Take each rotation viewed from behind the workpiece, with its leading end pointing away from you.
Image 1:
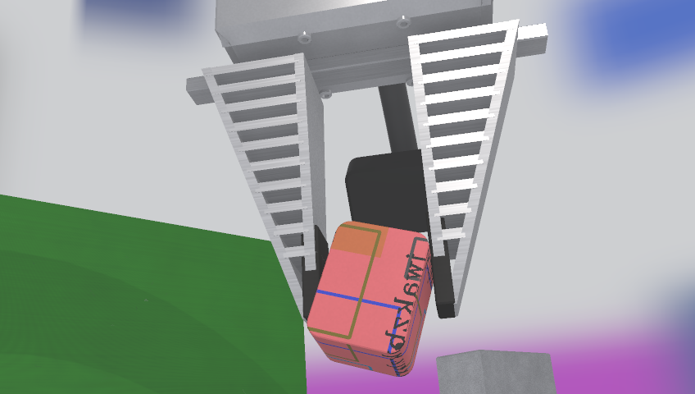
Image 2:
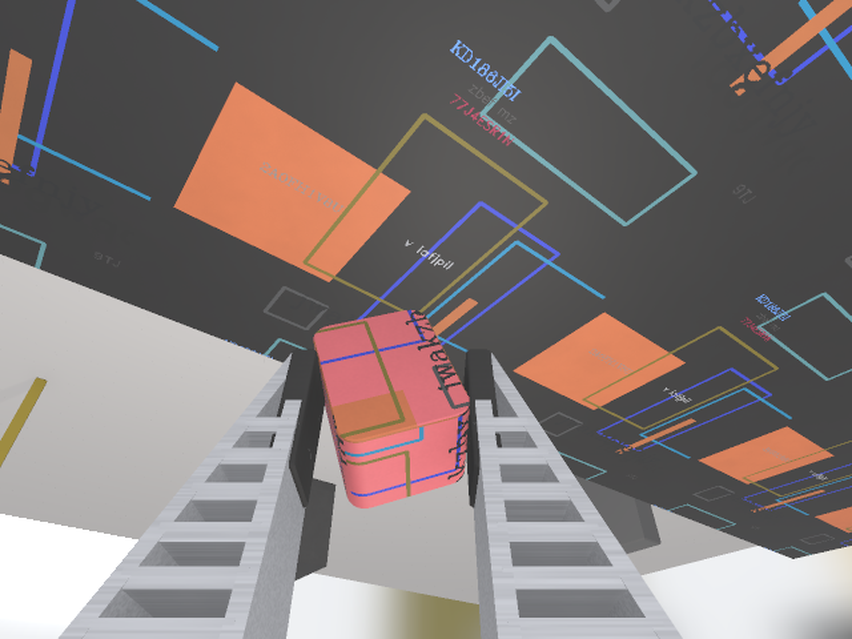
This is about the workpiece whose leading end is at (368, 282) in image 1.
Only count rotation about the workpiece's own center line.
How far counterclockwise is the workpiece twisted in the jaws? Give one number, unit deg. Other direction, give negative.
+18.4
